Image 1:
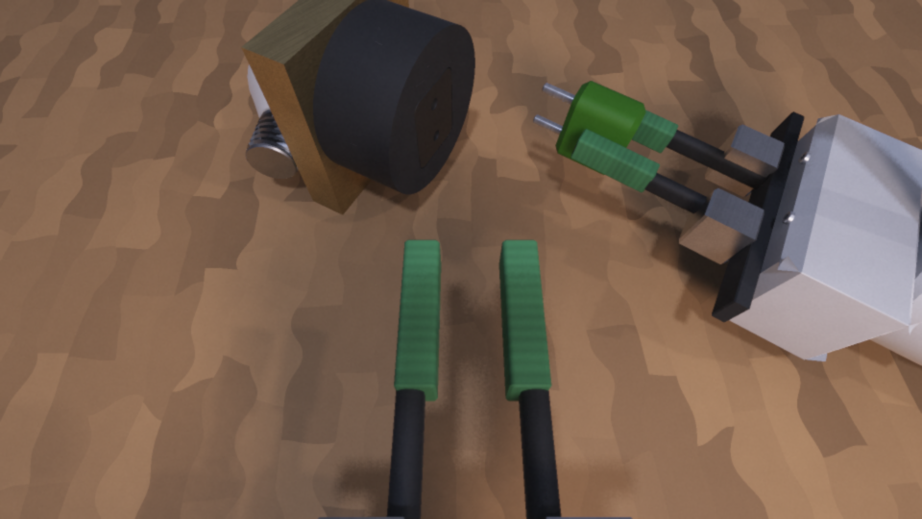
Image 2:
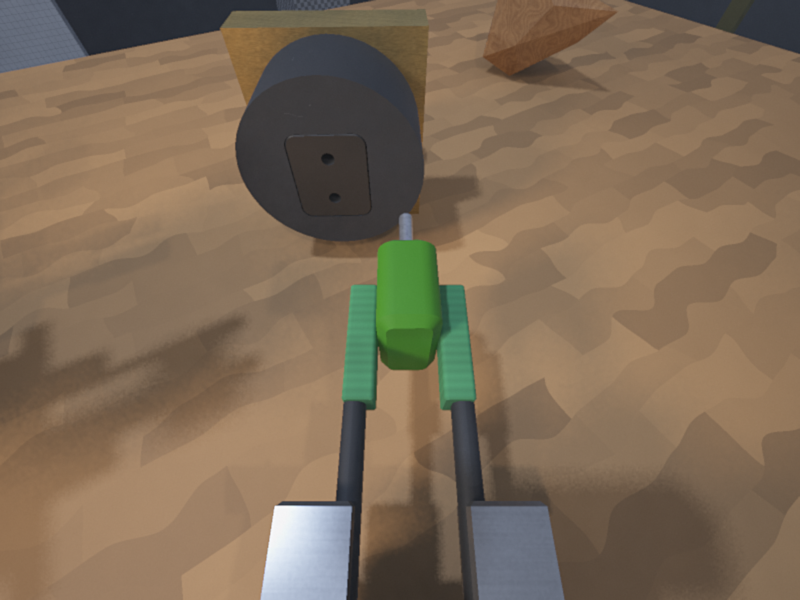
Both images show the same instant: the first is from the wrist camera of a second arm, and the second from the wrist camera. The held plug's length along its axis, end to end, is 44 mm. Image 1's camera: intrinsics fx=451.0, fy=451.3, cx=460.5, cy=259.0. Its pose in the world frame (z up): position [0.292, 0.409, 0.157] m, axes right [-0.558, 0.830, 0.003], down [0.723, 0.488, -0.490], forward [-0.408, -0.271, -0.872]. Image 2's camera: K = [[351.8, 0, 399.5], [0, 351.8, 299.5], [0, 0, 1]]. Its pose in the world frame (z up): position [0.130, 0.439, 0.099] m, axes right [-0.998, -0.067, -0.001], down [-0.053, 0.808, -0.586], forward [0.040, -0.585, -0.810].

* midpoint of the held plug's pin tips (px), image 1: (538, 103)
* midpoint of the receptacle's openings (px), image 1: (435, 120)
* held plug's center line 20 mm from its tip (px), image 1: (578, 121)
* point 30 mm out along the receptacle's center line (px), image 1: (493, 143)
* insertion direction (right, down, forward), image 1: [-0.88, -0.42, 0.23]
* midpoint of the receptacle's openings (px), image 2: (331, 179)
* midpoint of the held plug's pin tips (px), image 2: (405, 236)
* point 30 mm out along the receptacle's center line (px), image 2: (324, 228)
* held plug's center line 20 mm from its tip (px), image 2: (406, 282)
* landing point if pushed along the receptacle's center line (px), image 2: (401, 172)
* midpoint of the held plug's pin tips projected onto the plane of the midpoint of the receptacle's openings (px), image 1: (466, 76)
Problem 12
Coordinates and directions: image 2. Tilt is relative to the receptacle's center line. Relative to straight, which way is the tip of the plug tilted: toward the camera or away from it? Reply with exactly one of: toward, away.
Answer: toward
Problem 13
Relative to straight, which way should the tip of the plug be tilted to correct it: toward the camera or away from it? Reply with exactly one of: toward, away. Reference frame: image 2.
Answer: away
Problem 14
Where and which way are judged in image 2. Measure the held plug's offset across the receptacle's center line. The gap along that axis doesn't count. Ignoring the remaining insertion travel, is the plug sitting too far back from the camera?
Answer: No.
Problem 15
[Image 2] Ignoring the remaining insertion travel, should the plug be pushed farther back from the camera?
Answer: Yes.
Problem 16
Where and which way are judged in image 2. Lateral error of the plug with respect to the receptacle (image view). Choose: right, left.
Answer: Right
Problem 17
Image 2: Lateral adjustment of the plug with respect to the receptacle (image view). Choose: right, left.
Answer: Left
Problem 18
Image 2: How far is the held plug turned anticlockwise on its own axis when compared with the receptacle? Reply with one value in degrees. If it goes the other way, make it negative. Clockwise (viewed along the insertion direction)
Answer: 0
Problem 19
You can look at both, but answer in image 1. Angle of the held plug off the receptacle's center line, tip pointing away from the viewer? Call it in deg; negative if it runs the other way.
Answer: -3
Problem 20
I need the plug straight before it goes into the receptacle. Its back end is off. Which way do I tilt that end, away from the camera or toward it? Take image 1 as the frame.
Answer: Toward the camera.
